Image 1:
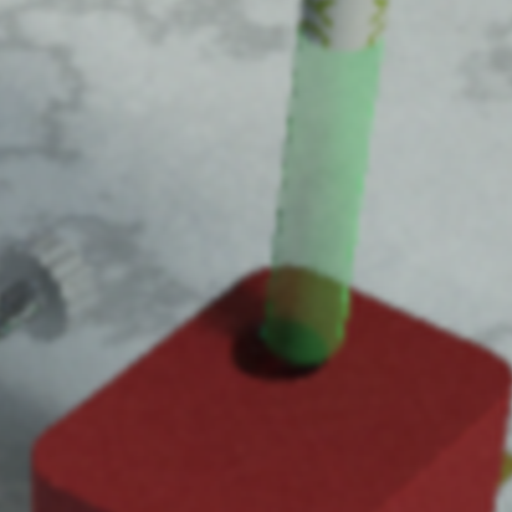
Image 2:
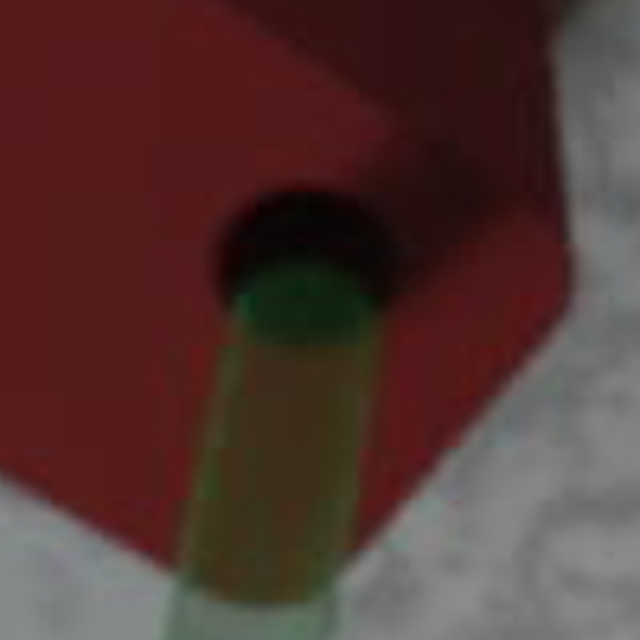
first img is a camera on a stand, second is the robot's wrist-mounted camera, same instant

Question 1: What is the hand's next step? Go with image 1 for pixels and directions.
Tilt the held vial's back end 4 degrees away from the viewer, pivoting on its leading end. Shift the held vial 3.5 mm to the left. Then slide it straight in.

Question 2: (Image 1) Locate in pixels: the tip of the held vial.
(302,340)

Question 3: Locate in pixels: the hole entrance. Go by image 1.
(276,349)

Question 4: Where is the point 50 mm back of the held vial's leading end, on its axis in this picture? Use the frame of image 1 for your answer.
(339,45)

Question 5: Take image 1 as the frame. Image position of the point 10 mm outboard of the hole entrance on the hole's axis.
(281,293)

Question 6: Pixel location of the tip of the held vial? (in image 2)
(307,317)

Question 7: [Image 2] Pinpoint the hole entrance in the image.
(306,266)

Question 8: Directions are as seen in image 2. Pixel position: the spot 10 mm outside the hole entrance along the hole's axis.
(302,331)

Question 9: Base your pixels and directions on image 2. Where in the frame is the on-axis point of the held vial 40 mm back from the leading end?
(250,632)

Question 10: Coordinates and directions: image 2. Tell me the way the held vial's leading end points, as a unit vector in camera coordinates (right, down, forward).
[0.07, -0.65, 0.76]

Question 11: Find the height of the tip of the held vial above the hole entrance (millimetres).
1.8 mm

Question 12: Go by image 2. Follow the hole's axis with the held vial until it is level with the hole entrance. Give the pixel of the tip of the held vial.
(307,306)

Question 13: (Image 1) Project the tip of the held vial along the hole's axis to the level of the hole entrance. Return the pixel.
(301,350)

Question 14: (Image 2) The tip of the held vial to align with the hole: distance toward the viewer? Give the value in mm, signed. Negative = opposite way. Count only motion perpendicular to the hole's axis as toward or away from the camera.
+3.5

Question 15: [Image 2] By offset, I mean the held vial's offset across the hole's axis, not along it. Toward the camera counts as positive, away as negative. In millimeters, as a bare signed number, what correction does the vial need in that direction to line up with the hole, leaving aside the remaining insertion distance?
3.5
